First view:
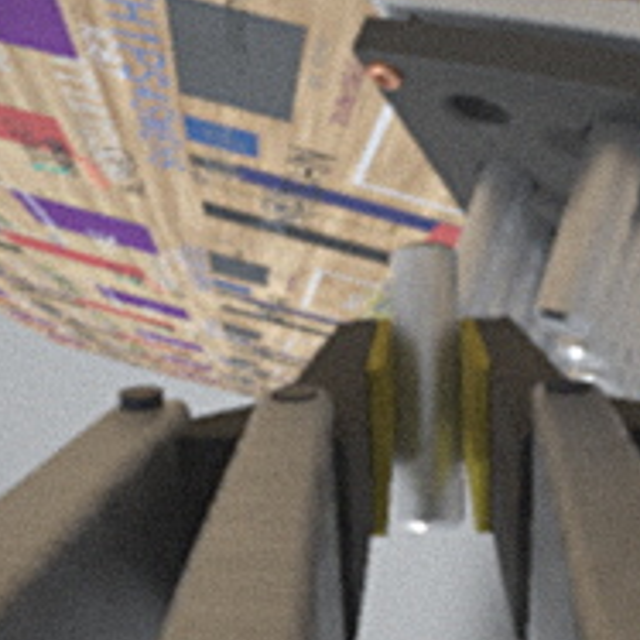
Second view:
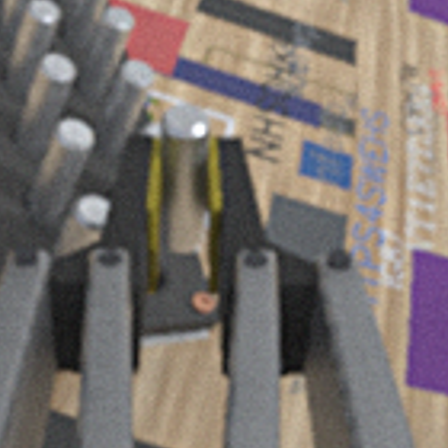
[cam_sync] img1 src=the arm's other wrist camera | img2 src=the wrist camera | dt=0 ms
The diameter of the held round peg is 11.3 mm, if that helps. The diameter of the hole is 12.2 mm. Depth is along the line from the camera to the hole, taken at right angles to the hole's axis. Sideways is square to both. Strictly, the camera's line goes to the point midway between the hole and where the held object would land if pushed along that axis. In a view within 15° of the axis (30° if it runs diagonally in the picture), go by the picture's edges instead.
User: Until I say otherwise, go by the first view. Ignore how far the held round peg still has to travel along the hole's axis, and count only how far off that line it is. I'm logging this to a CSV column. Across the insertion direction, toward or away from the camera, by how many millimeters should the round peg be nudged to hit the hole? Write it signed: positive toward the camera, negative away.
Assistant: -6.3
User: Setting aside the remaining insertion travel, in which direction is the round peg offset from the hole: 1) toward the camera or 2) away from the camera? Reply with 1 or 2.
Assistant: 1
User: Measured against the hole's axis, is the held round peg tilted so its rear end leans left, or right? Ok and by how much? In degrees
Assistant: Right, 21°
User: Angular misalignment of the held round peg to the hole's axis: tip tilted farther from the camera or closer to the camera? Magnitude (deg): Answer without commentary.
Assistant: Farther, 2°
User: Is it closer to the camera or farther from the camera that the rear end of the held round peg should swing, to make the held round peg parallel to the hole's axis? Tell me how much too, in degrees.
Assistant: Farther, 2°
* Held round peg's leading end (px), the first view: (424, 247)
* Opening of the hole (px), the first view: (478, 115)
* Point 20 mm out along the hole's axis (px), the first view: (442, 211)
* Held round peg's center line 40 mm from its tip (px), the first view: (429, 489)
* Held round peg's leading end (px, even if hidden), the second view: (183, 239)
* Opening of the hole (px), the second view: (147, 275)
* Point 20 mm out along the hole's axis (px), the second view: (170, 238)
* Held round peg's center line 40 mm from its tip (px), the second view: (184, 135)
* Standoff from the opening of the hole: 28.9 mm
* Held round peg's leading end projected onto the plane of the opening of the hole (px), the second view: (147, 292)
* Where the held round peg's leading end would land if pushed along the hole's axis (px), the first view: (478, 100)
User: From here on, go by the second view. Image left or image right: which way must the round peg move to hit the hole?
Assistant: Image left
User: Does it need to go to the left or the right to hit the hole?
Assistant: left
